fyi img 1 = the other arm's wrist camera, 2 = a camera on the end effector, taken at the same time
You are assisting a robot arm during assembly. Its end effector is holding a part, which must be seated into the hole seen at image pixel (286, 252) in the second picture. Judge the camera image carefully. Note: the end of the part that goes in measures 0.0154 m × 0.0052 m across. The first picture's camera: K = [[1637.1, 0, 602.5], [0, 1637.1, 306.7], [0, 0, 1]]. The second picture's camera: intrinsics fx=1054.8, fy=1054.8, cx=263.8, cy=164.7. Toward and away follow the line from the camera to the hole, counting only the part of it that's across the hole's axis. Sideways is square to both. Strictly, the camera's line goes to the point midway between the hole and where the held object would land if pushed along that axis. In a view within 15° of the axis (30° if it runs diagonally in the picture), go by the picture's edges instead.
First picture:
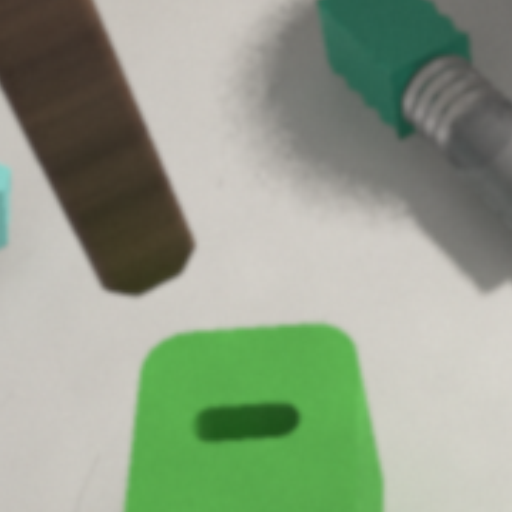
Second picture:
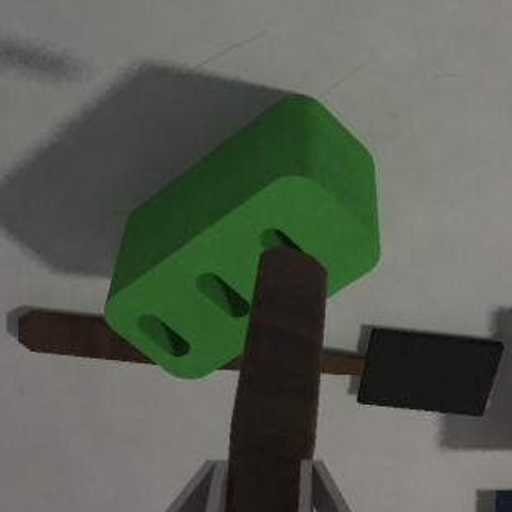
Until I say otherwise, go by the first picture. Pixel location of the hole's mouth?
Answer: [245, 421]
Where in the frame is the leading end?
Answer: [156, 279]
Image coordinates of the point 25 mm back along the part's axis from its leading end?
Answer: [104, 168]
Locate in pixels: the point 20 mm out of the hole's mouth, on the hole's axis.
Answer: [221, 345]
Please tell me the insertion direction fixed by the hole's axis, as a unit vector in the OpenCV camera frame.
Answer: [0.01, 0.62, 0.78]
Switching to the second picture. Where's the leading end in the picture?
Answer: [295, 255]
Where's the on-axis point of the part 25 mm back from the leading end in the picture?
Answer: [285, 330]
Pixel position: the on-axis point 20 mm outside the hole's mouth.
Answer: [284, 307]
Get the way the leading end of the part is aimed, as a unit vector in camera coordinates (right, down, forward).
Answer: [0.10, -0.52, 0.85]
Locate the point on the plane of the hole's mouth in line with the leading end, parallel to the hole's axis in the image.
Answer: [297, 198]
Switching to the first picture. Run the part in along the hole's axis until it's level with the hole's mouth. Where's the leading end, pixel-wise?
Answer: [185, 362]
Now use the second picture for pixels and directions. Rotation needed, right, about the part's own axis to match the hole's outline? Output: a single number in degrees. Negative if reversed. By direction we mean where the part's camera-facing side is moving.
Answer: 29
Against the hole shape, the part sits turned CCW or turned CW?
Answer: CCW
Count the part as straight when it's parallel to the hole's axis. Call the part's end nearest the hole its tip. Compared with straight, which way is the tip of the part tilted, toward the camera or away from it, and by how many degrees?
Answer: Away from the camera, 3°
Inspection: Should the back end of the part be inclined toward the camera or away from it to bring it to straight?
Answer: The back end should be inclined 3° away from the camera.
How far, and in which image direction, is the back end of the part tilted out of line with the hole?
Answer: 3° to the left
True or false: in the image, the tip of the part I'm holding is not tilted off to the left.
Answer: True
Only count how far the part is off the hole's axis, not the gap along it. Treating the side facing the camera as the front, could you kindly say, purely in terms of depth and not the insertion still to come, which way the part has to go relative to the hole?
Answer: Toward the back
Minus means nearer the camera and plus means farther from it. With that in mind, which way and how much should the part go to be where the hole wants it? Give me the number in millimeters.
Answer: +16.2 mm
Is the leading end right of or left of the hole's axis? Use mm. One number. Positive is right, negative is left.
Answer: 1.9
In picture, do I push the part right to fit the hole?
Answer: No
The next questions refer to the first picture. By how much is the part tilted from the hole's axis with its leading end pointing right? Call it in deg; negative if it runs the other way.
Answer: 4
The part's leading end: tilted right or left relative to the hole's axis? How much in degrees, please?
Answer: 4 degrees right
